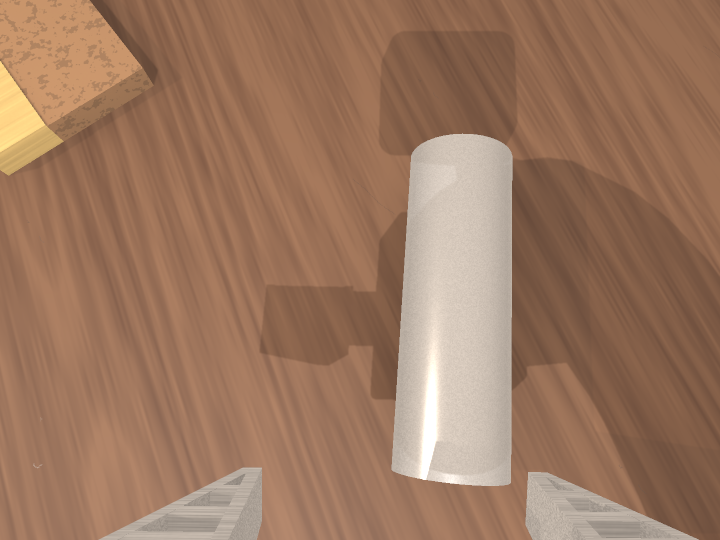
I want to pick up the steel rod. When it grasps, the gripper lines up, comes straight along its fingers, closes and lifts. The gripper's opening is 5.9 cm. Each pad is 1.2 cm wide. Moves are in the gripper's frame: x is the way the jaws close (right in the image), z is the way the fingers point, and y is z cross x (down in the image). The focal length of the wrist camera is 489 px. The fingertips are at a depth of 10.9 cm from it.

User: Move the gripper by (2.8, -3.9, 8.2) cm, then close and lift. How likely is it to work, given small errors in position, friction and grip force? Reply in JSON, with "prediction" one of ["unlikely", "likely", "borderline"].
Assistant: {"prediction": "likely"}

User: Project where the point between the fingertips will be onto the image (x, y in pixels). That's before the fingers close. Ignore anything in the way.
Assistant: (453, 282)

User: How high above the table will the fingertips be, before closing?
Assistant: 0.8 cm

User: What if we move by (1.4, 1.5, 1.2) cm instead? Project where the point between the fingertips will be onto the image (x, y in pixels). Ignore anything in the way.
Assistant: (444, 528)

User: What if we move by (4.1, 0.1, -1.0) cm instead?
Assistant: (600, 531)

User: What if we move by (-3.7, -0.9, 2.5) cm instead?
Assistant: (252, 413)

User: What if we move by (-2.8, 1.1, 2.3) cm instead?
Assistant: (284, 485)

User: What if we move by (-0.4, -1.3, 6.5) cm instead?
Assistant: (370, 360)
